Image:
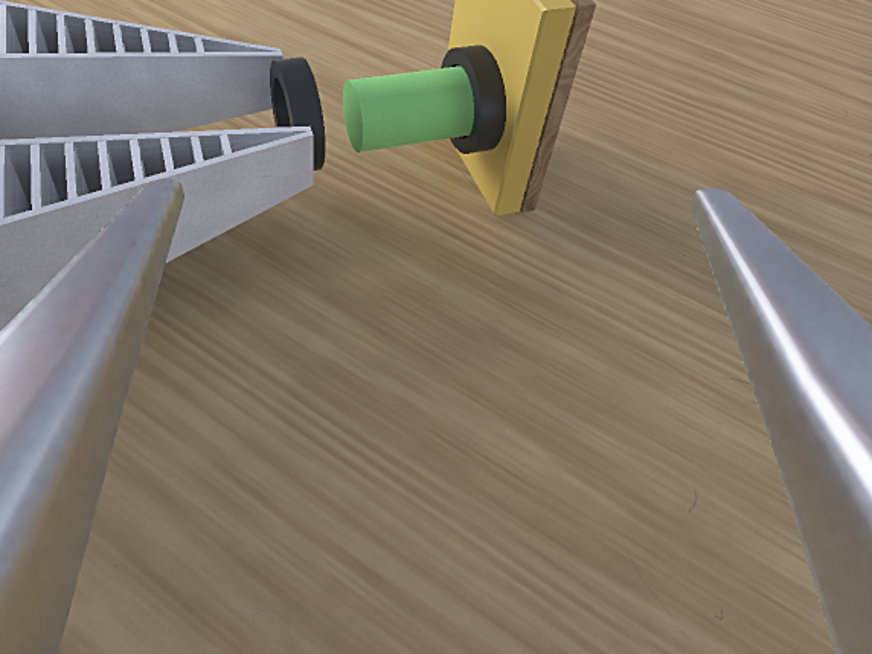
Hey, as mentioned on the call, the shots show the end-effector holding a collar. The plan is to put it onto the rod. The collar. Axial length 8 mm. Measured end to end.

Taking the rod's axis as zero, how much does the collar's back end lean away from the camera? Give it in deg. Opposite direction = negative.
0
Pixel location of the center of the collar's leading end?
[310, 114]
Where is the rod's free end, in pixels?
[352, 116]
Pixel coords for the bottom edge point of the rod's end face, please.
[357, 152]
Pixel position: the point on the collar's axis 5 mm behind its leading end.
[292, 116]
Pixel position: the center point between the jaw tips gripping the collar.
[296, 115]
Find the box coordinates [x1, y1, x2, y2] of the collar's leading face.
[297, 56, 325, 169]
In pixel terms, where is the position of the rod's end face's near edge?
[361, 115]
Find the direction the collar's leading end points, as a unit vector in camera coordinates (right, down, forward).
[0.94, -0.19, 0.28]
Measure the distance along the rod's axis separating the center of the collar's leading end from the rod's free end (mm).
12 mm
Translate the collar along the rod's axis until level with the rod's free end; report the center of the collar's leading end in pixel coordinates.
[352, 108]
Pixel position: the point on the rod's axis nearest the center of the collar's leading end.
[311, 122]
